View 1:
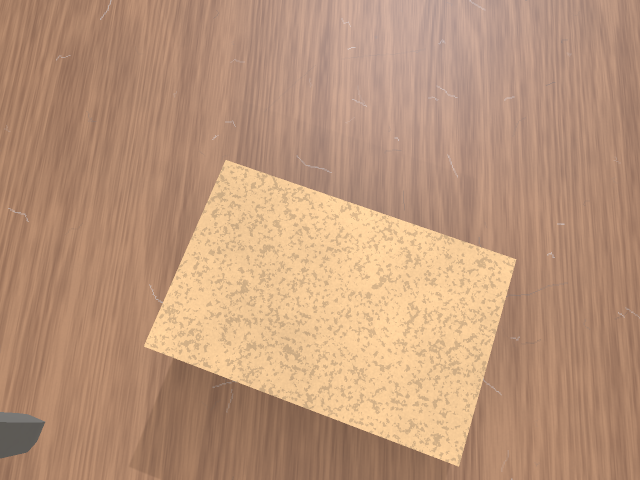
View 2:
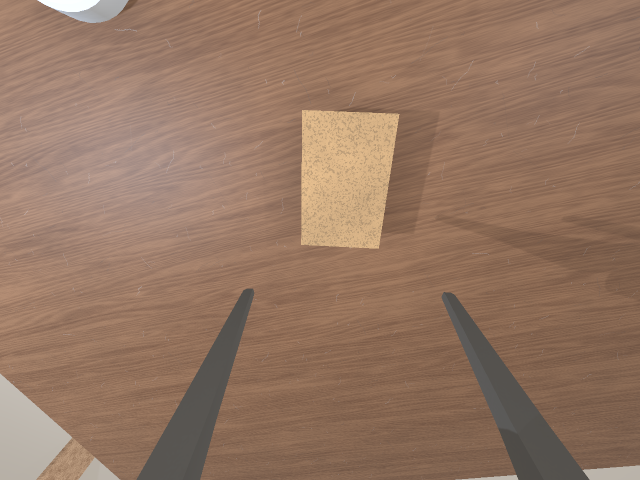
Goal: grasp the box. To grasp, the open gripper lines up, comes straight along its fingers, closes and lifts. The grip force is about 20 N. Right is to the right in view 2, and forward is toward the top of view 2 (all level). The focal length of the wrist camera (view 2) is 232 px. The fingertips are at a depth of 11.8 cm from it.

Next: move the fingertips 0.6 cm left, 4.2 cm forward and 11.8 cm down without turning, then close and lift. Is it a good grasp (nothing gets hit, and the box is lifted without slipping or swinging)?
Yes.
